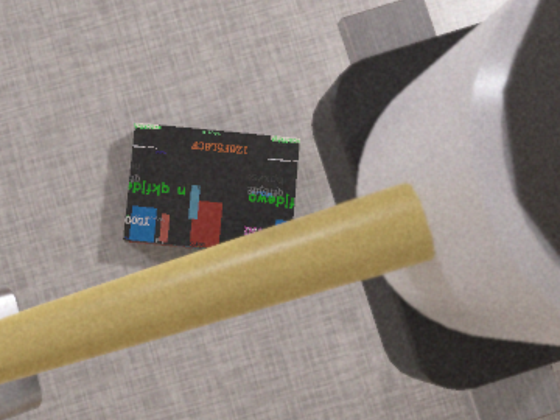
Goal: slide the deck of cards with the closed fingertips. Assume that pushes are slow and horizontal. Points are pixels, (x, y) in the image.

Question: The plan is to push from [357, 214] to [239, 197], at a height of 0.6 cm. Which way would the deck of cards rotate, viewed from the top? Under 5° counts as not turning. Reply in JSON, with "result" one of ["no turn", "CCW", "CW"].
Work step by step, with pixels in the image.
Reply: In the image, it goes mostly left.
The center of mass is at [211, 190].
The push's line passes through the center of mass.
Pushing left, through the center of mass, slides it with almost no turn.
Answer: {"result": "no turn"}
